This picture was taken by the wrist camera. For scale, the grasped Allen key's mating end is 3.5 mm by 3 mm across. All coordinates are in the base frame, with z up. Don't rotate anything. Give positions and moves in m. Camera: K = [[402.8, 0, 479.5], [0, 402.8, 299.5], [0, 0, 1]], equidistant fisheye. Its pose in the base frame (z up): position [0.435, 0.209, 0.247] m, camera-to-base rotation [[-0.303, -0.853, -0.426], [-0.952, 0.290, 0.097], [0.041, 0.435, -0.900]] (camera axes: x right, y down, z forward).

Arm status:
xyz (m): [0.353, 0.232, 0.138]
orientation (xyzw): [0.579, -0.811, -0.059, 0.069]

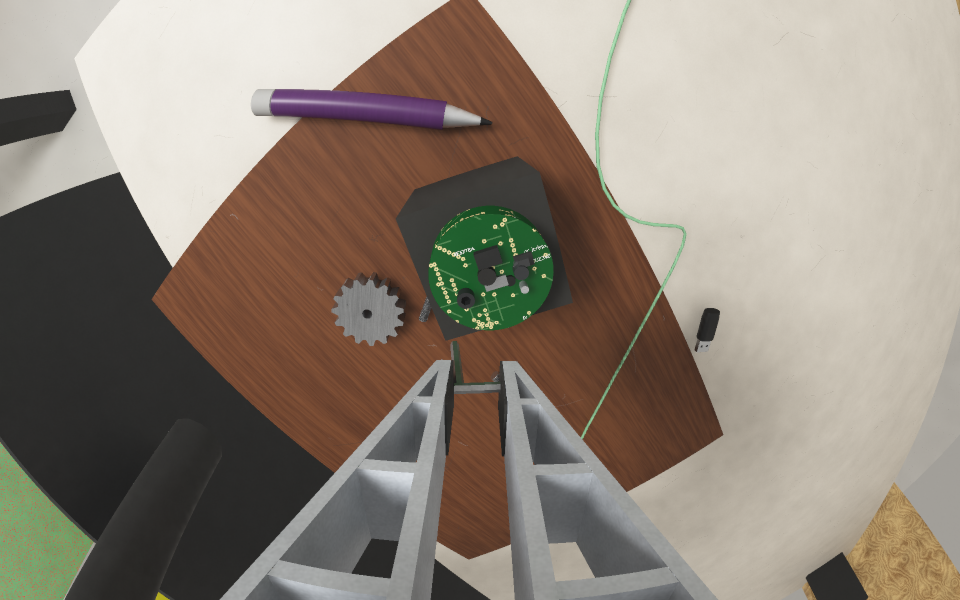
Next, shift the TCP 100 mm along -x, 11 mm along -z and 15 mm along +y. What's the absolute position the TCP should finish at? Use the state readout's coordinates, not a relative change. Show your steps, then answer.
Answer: Now at [0.353, 0.232, 0.138]
Move by [-0.100, 0.015, -0.011]
x: 0.353 - 0.100 = 0.253
y: 0.232 + 0.015 = 0.247
z: 0.138 - 0.011 = 0.127
=> [0.253, 0.247, 0.127]
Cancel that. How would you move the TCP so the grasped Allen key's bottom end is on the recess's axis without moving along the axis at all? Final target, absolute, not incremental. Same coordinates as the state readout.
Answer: [0.364, 0.223, 0.138]
